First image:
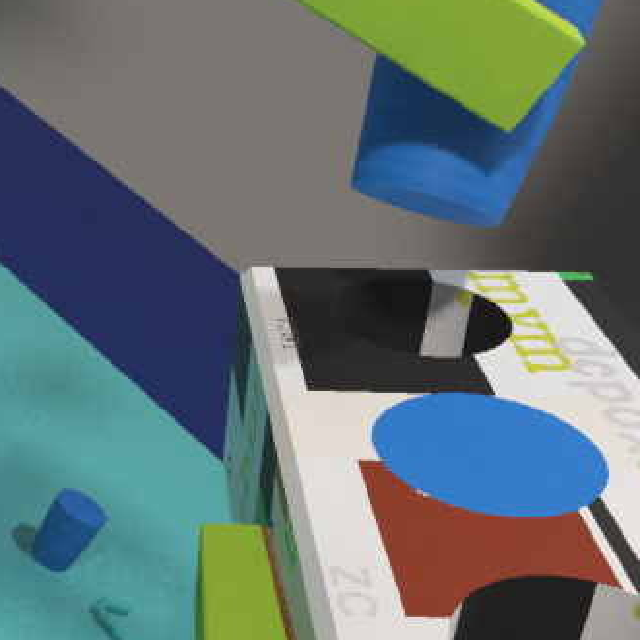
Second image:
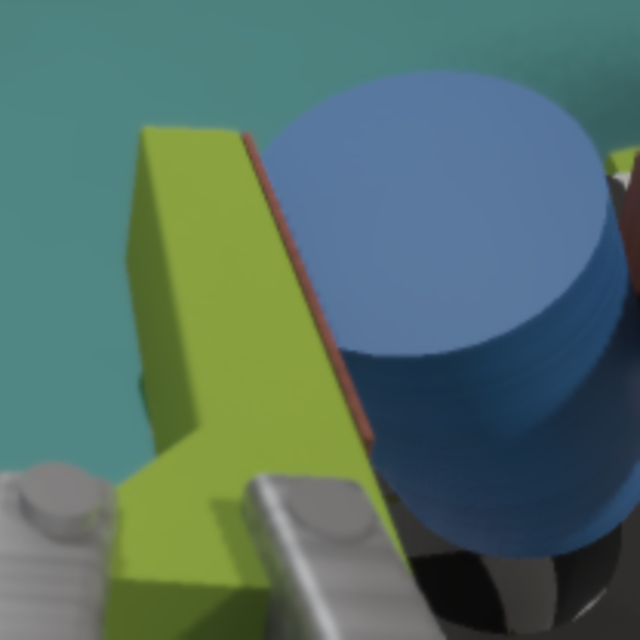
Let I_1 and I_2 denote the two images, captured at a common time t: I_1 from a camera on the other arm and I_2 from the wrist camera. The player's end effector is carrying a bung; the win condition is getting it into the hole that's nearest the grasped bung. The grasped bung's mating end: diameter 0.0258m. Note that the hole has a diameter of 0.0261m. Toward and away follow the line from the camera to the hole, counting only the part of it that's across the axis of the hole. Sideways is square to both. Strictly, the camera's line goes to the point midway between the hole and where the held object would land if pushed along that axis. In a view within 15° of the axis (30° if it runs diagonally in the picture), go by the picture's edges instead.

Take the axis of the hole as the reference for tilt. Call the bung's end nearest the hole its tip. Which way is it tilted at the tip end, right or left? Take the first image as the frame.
left

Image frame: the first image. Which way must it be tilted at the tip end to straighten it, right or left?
right

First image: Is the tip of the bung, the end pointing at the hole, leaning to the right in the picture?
No

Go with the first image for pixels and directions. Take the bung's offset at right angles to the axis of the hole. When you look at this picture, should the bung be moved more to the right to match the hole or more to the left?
right

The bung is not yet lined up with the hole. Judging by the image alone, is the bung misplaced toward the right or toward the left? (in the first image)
Toward the left

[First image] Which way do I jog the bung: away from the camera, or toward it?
toward

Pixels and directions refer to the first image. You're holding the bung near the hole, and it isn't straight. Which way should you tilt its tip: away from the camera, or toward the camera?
away
